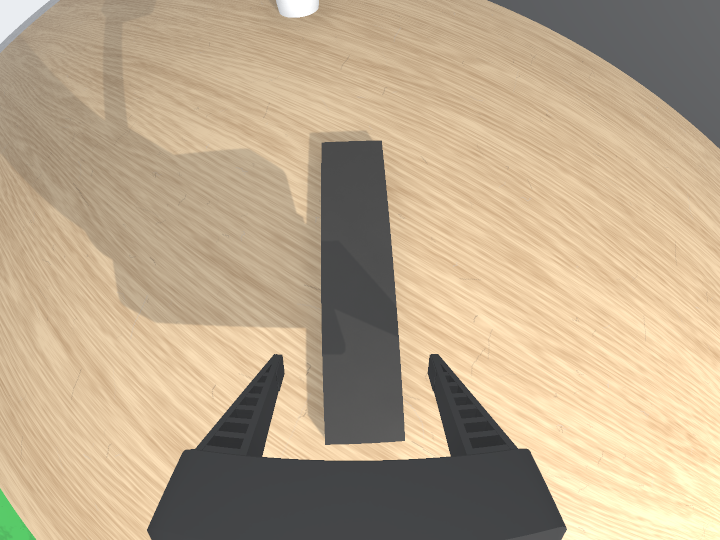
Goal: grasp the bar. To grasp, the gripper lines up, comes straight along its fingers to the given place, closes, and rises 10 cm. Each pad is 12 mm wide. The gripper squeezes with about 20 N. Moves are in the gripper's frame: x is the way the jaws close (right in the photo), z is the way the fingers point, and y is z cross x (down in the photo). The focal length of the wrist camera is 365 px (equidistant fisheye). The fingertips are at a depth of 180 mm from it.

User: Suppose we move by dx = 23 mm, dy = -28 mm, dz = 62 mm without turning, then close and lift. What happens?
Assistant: A finger hits the bar on the way in.
